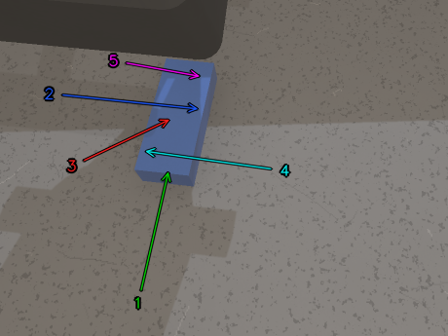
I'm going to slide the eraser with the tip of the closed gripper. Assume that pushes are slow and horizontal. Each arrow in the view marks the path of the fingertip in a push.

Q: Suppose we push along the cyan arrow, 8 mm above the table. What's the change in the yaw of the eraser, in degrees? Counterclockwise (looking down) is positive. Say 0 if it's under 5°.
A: -43
